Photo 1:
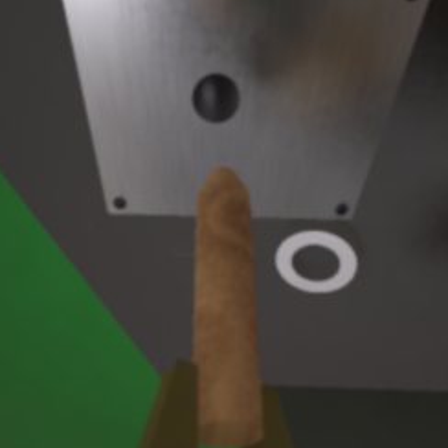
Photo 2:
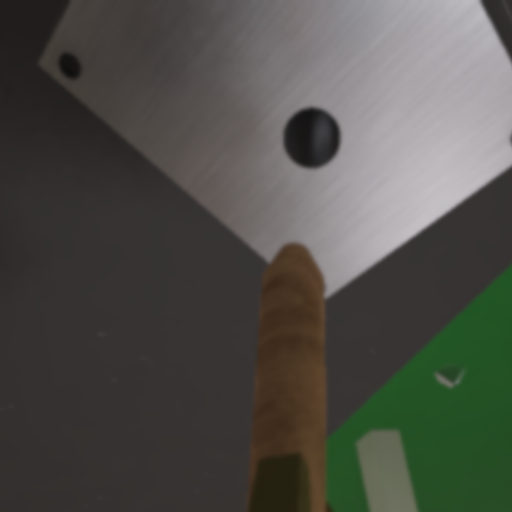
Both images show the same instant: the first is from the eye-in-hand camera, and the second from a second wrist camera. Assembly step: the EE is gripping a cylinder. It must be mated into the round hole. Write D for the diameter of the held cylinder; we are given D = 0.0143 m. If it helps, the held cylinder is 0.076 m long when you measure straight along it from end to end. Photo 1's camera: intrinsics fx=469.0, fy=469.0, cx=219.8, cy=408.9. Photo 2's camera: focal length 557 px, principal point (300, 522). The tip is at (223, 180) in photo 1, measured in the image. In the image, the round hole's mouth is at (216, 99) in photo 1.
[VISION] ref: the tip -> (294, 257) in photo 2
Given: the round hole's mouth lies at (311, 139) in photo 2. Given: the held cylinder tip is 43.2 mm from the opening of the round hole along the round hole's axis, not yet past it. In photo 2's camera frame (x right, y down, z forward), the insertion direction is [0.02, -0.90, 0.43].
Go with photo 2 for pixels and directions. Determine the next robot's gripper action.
Move the cylinder 3.7 mm right and 1.4 mm to the near side. Then push it straight in.
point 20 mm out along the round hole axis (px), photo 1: (216, 138)
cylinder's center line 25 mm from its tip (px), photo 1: (224, 247)
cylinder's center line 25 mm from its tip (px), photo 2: (291, 338)
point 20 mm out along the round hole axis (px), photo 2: (311, 188)
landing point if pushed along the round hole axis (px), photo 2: (297, 144)
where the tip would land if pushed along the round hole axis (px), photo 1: (221, 87)
